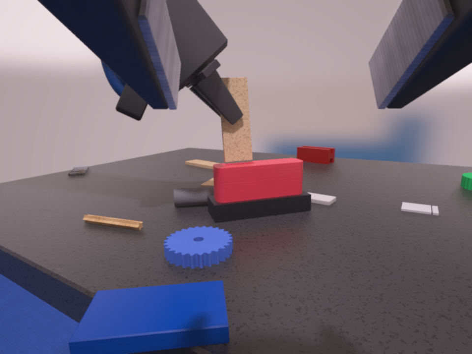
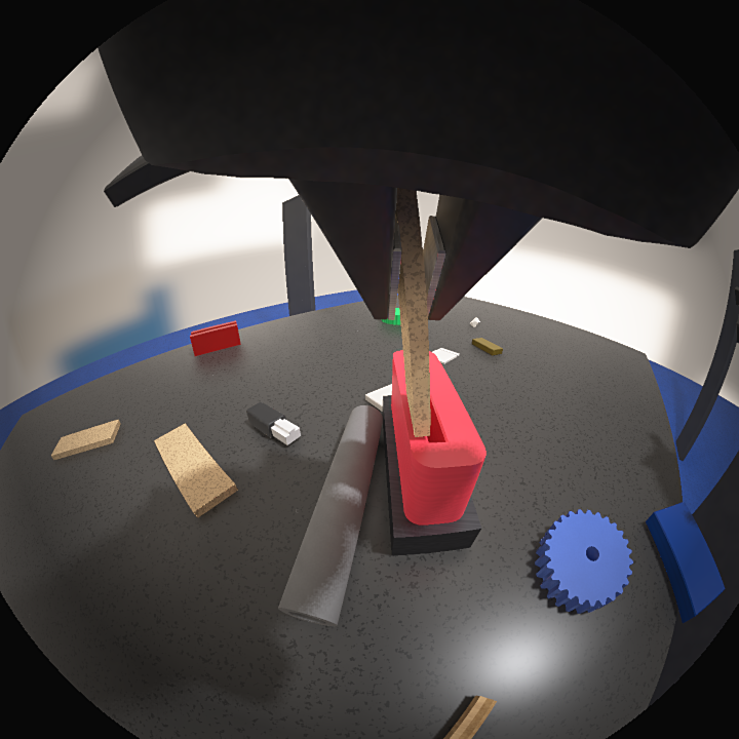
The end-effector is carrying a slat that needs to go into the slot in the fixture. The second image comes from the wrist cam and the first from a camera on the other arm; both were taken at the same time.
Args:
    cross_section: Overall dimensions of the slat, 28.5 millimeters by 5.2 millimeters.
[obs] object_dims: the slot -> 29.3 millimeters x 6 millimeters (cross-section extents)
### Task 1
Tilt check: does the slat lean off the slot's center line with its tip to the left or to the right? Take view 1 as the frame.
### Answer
Right
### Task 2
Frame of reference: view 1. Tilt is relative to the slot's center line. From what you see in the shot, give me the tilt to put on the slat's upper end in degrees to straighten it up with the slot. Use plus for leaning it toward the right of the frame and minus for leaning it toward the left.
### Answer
3°
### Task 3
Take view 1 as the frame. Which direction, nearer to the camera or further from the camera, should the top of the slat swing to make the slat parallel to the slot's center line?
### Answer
Nearer
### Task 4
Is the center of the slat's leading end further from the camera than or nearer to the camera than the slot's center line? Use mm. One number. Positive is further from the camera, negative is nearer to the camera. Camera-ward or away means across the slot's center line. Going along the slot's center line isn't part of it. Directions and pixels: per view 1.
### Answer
5
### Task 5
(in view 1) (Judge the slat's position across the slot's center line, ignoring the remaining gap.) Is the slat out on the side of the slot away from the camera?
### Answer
Yes
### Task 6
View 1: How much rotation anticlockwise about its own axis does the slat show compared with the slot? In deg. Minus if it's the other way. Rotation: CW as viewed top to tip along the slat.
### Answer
-1
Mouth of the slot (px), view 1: [239, 163]
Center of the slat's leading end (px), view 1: [238, 161]
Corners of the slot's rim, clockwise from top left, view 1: [224, 164], [252, 162], [254, 163], [226, 165]
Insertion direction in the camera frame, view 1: [0.03, 0.97, 0.23]
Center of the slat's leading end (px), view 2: [416, 411]
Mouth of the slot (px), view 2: [429, 415]
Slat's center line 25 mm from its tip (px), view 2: [413, 349]
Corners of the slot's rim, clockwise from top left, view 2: [416, 395], [429, 395], [446, 440], [428, 441]
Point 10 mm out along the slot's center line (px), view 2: [432, 393]
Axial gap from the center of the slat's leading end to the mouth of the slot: 2 mm
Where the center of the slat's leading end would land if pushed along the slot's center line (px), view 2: [416, 415]
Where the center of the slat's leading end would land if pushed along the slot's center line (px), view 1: [238, 162]
